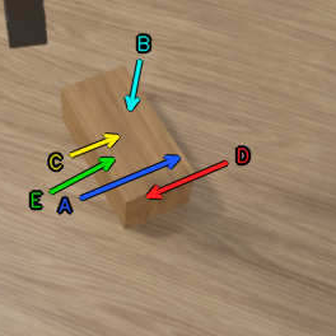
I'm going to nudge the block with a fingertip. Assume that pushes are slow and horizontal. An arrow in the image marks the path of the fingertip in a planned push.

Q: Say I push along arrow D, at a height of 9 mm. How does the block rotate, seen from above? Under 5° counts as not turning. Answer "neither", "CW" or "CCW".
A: CW
